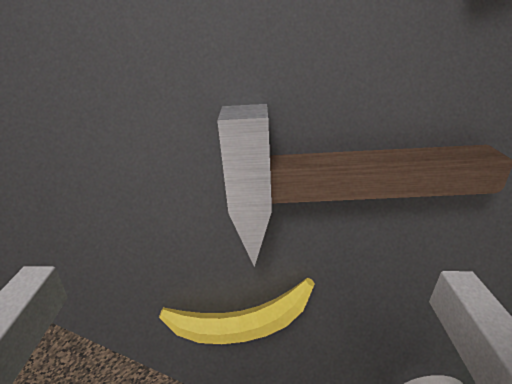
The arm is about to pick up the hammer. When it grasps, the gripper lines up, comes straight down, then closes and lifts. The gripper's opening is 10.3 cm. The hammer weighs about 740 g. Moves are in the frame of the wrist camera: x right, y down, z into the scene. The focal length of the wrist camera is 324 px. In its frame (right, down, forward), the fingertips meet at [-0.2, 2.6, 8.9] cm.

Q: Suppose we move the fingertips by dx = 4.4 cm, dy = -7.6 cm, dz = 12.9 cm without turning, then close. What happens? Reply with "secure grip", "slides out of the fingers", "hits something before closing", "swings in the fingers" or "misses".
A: hits something before closing

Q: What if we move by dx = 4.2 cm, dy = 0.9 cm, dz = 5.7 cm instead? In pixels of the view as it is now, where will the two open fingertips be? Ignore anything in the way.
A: [230, 268] and [457, 271]

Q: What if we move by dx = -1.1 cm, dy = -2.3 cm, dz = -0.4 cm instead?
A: [13, 201] and [402, 205]
